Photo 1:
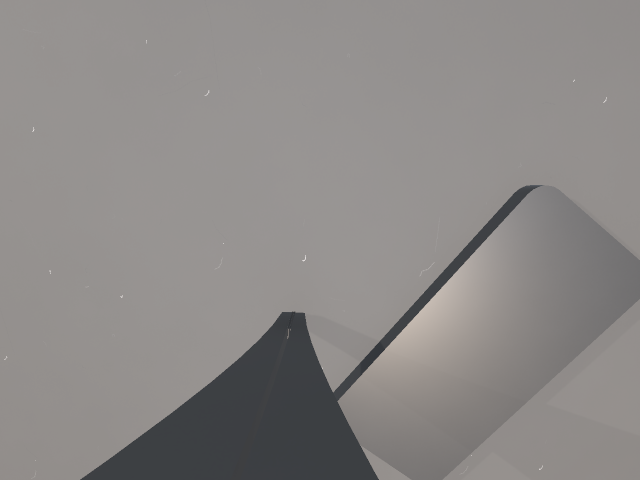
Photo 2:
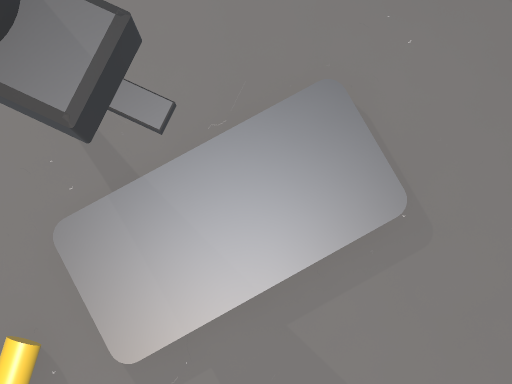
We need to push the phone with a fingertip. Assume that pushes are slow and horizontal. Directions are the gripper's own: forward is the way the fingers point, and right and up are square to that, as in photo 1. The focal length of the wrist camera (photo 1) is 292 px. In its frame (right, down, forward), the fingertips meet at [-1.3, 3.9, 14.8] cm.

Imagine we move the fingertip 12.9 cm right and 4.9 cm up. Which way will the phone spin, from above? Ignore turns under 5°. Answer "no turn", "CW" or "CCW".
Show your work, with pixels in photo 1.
The push goes from [293, 316] to [571, 229].
In photo 1, it goes mostly right.
The center of mass is at [474, 348].
The push's line passes above the center of mass.
Pushing right, above the center of mass, turns it clockwise.
Answer: CW

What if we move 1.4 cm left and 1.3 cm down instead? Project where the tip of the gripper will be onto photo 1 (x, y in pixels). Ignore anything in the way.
[266, 338]

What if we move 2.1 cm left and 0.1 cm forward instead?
[252, 313]

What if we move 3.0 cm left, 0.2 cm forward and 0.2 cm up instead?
[236, 308]
